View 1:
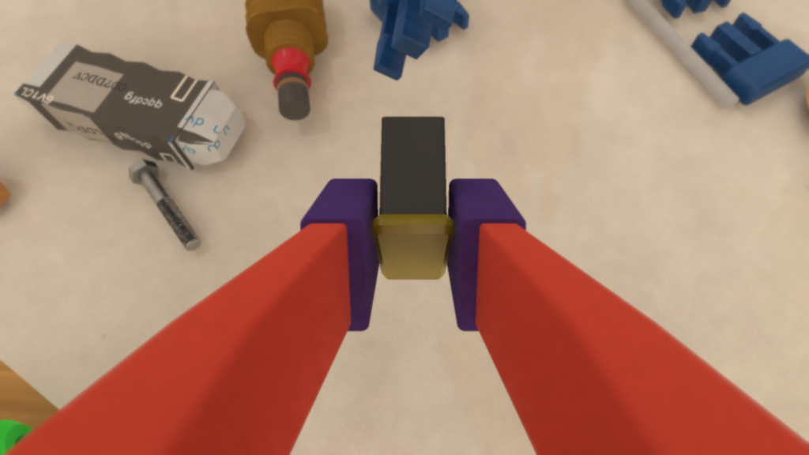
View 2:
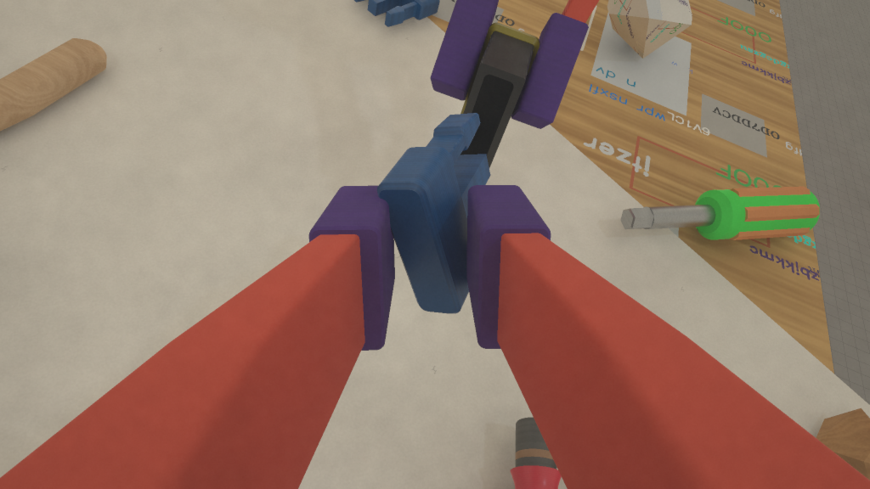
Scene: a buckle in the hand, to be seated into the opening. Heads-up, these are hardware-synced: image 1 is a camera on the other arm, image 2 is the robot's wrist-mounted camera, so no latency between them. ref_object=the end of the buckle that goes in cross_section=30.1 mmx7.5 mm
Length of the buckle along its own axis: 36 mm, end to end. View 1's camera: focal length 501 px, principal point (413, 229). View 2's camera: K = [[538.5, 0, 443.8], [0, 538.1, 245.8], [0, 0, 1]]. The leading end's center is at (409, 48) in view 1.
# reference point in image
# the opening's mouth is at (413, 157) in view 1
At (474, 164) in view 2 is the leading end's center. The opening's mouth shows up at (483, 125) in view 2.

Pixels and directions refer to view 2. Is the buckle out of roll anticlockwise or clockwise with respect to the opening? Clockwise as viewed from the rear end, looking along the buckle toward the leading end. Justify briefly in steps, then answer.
Across its leading end, its midline runs from (460, 164) to (489, 163)
Matched to the opening, that would run from (460, 157) to (488, 170)
So it's rolled about 30° anticlockwise
Final answer: Anticlockwise
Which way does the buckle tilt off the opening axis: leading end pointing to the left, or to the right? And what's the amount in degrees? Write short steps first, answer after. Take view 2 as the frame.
Leading end at (474, 164)
30 mm back along its center line: (430, 238)
If it were straight, that would be at (448, 246)
The difference has a component of 19.4 px to the left
At about 4.79 px/mm, that's 19.4 / 4.79 = 4.1 mm
Its rear end leans asin(4.1 / 30) = 8° that way, so its leading end points to the right
Final answer: Right, 8°
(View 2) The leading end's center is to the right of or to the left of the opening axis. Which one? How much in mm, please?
Right, 1.1 mm
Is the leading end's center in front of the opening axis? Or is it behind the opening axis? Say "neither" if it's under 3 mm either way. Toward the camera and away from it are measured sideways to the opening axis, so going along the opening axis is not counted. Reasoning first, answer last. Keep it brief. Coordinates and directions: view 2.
View 2: leading end at (474, 164), opening at (483, 125)
View 1: leading end at (409, 48), opening at (413, 157)
Let g be the gap along the axis, d the offset away from view 2's camera, and s the offset to the right in view 2
s ≈ 1.1 mm
In view 2 it looks 9.6 mm out along the axis: 0.53 g + 0.85 d - 0.01 s = 9.6
In view 1 it looks 26.4 mm out along the axis: 0.89 g - 0.46 d + 0.02 s = 26.4
Solving: g = 26.8 mm, d = -5.4 mm
Final answer: In front
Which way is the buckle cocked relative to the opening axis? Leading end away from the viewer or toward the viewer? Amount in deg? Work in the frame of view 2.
0°
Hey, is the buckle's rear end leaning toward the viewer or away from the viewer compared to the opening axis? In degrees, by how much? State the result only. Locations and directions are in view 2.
0°
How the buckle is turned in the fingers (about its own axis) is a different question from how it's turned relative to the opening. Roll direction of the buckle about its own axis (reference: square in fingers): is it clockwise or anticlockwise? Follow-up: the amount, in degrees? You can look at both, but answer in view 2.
Anticlockwise, 15°
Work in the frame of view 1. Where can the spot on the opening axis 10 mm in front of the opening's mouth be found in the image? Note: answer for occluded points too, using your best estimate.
(413, 120)
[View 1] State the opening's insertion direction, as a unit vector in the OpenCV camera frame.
[0.00, 0.94, -0.33]
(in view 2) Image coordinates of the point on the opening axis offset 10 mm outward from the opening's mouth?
(476, 143)
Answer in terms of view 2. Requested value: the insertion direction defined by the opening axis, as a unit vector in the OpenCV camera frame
[0.22, -0.68, 0.70]
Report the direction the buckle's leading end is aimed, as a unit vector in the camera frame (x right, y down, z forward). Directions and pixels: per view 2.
[0.35, -0.63, 0.70]
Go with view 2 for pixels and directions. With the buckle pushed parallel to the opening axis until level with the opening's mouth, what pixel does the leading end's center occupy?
(492, 109)
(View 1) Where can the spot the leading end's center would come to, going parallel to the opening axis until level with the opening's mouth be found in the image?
(409, 145)
